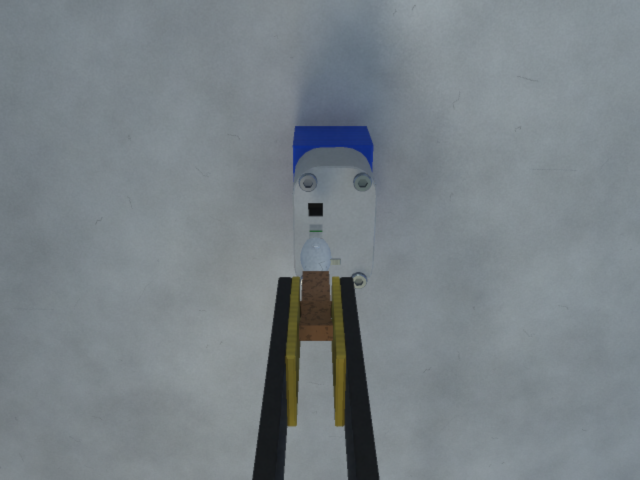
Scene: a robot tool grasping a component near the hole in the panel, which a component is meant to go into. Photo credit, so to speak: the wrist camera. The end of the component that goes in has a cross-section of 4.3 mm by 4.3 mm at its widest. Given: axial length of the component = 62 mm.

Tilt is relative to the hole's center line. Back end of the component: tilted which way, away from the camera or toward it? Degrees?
Toward the camera, 2°
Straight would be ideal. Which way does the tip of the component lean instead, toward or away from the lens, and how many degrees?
Away from the lens, 2°
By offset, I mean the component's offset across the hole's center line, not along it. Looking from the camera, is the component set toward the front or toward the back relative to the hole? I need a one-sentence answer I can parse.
It is set toward the back.
